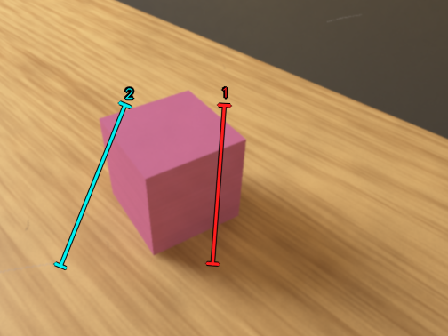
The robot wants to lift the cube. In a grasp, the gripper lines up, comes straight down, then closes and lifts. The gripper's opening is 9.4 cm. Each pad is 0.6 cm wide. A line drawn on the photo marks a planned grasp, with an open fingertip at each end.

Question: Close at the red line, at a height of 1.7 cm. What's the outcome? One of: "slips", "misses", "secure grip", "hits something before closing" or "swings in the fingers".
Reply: slips
